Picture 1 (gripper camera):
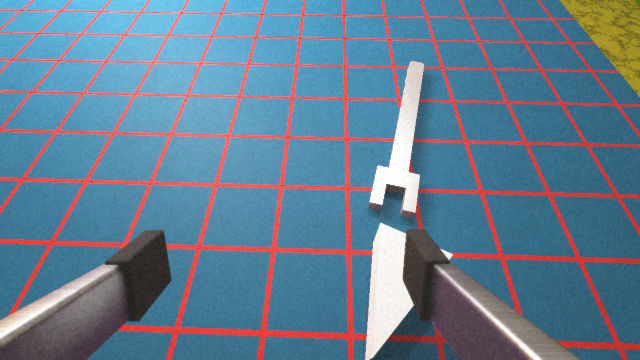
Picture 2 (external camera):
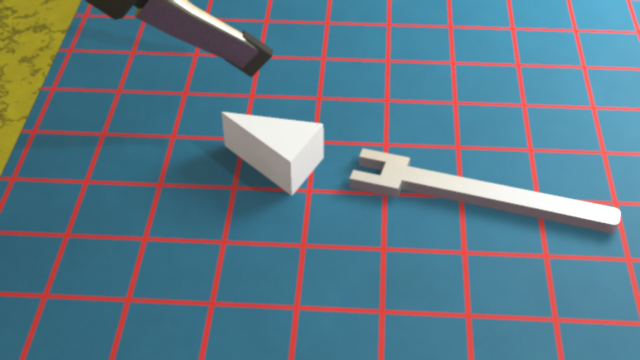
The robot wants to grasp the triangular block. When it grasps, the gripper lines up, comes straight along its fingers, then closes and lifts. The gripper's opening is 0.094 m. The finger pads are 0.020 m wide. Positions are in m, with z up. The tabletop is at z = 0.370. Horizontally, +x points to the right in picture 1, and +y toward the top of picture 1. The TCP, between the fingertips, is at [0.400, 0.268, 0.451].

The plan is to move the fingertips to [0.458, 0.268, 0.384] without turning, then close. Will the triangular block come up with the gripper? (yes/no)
yes
